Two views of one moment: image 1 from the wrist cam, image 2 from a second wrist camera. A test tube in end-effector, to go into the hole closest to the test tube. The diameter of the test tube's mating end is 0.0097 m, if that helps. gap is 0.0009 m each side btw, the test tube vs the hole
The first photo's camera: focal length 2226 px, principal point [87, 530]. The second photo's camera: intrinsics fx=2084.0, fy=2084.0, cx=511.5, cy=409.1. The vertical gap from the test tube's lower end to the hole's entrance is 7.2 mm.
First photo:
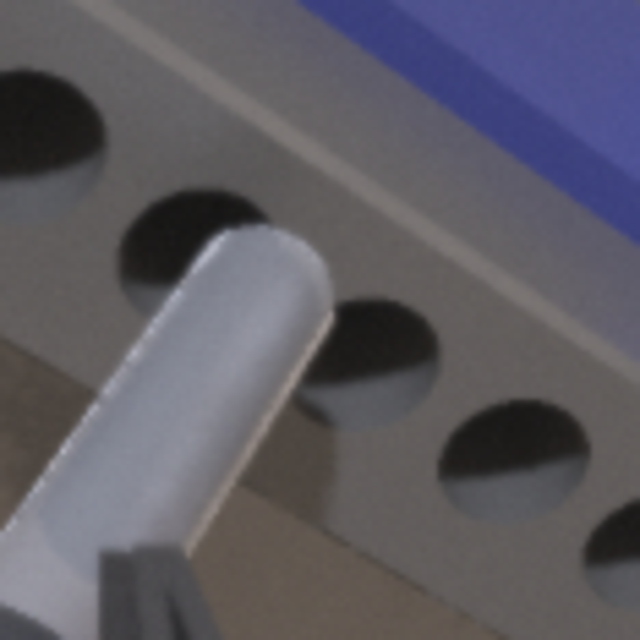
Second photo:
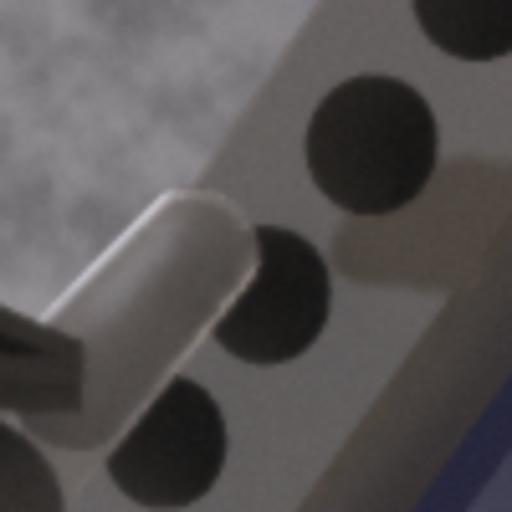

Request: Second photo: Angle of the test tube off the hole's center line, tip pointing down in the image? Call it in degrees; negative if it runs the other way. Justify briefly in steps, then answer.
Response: Tip at [204, 240]
30 mm back along its center line: [51, 409]
If it were straight, that would be at [9, 204]
The difference has a component of 197.3 px down in the image
At about 15.18 px/mm, that's 197.3 / 15.18 = 13.0 mm
Its back end leans asin(13.0 / 30) = 26° that way, so its tip points up in the image
Answer: -26
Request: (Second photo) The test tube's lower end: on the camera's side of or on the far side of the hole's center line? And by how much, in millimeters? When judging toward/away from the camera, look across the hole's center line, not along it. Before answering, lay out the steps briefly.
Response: The second photo: tip at [204, 240], hole at [266, 295]
The first photo: tip at [269, 284], hole at [198, 261]
Let g be the gap along the axis, d the offset away from the second photo's camera, and s the offset downward in the second photo
s ≈ -3.6 mm
In the second photo it looks 5.4 mm out along the axis: 0.39 g + 0.92 d + 0.02 s = 5.4
In the first photo it looks 2.4 mm out along the axis: 0.51 g - 0.81 d - 0.29 s = 2.4
Solving: g = 7.2 mm, d = 2.9 mm
Answer: Far side, 2.9 mm
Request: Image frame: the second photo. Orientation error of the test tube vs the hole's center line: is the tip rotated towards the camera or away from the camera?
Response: Away
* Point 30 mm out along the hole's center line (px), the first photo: [245, 519]
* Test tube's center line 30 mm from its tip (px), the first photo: [90, 554]
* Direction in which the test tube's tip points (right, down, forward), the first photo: [0.40, -0.59, 0.70]
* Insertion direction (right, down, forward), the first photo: [-0.05, -0.60, 0.80]
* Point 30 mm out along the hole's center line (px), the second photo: [92, 272]
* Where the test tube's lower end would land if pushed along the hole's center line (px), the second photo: [240, 247]
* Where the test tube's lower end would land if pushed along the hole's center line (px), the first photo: [257, 231]
